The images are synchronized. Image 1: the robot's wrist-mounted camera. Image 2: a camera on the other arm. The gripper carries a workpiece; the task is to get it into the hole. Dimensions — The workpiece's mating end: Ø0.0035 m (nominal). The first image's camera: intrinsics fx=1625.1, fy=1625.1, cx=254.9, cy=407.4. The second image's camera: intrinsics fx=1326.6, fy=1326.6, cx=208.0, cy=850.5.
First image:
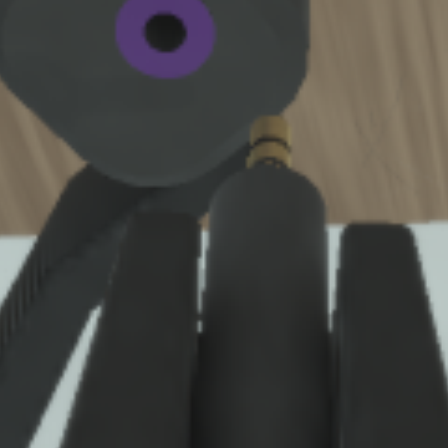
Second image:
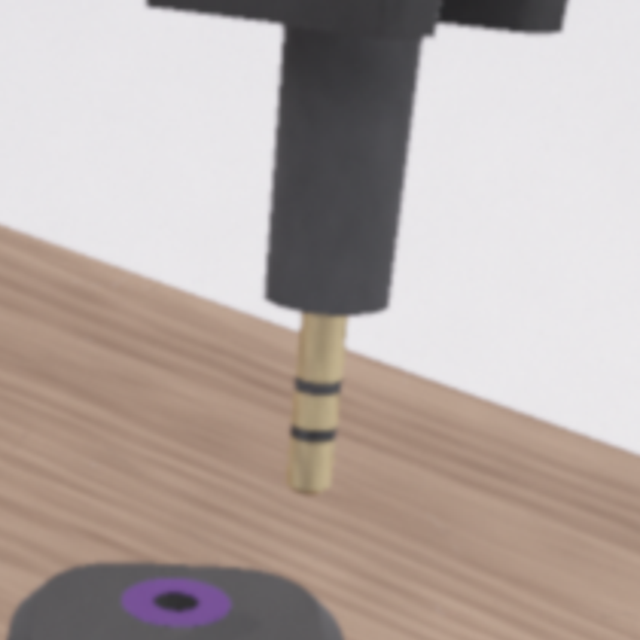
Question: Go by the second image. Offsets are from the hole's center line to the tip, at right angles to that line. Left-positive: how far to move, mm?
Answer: 9.6 mm
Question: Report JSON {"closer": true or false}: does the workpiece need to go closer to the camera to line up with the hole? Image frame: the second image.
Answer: {"closer": true}
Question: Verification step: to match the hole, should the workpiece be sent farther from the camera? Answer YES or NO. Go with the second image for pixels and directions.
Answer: NO
